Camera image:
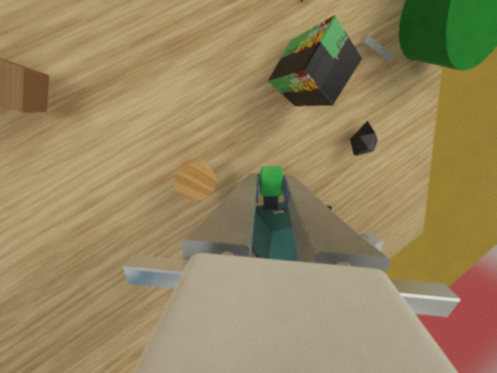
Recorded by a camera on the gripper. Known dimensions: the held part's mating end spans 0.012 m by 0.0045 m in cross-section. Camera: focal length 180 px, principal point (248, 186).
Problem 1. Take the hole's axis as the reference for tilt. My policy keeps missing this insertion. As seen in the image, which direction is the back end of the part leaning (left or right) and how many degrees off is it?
Left, 5 degrees
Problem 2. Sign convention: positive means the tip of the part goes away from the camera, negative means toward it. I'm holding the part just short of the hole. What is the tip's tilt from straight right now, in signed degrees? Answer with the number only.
-9
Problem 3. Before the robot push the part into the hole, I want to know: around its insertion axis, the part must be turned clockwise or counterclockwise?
Counterclockwise
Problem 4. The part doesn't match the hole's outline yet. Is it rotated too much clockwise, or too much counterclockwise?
It's rotated too much clockwise.
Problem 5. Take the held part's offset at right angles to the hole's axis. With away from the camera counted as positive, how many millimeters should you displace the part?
5.2 mm
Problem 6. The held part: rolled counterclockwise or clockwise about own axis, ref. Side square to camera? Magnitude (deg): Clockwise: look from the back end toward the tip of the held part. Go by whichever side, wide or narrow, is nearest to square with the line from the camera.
Can't tell exactly from this view: probably between 22° clockwise and 10° counterclockwise. A closer look or another angle would help.
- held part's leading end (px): (270, 209)
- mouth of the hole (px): (278, 210)
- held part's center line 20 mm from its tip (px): (271, 185)
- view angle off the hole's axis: 61°
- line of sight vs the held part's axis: 71°
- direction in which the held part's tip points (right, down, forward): [0.00, 0.98, 0.21]
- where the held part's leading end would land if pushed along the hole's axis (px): (270, 212)
